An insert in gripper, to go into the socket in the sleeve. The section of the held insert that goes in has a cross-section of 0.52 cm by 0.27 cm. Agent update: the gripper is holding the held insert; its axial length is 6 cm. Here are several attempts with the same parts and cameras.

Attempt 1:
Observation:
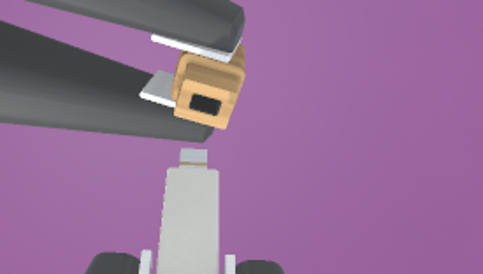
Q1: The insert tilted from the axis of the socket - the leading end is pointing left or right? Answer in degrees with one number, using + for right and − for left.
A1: -2

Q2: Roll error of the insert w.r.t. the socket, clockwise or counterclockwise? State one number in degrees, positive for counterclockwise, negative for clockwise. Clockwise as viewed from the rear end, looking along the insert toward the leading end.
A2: 13

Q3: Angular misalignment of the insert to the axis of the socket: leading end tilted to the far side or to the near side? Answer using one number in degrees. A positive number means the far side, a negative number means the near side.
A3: -1
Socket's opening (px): (205, 104)
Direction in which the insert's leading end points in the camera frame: [0.02, -0.49, 0.87]

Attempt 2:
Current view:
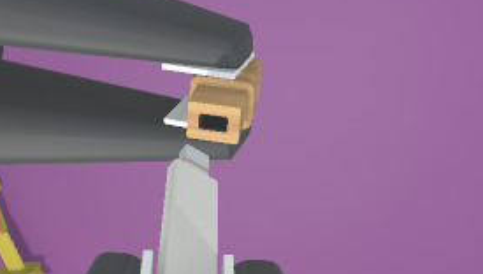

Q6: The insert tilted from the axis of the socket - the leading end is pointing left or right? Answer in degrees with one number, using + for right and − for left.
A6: -10

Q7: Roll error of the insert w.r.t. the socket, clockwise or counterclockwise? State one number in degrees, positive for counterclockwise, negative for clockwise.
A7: -30
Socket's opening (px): (213, 123)
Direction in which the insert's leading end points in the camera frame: [0.02, -0.49, 0.87]
